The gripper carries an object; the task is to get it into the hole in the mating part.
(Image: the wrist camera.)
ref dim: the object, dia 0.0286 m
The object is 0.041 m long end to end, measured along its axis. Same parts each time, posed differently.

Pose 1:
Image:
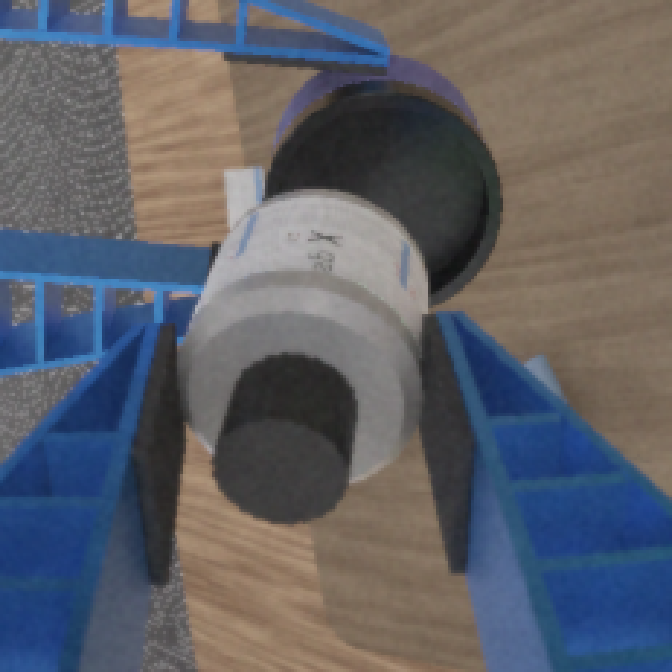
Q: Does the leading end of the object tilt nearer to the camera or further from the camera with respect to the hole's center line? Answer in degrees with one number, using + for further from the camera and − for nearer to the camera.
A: -6

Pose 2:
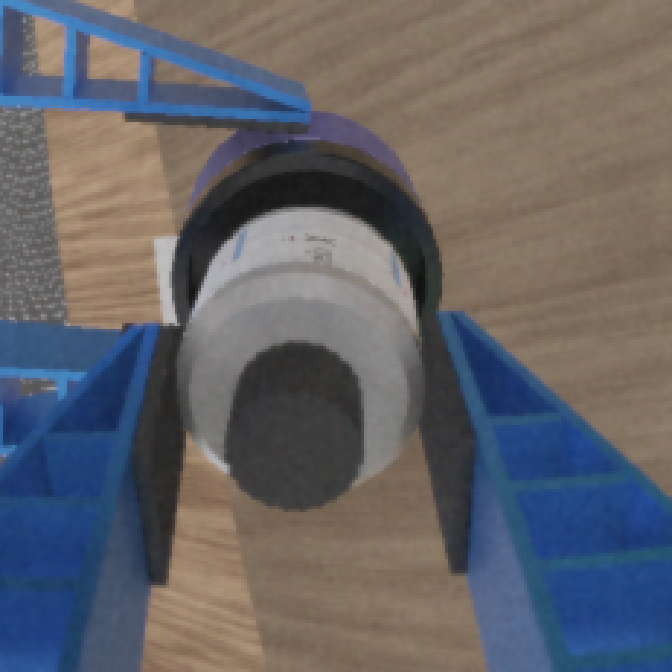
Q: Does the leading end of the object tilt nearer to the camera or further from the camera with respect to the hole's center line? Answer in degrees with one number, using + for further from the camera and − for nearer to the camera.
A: 0
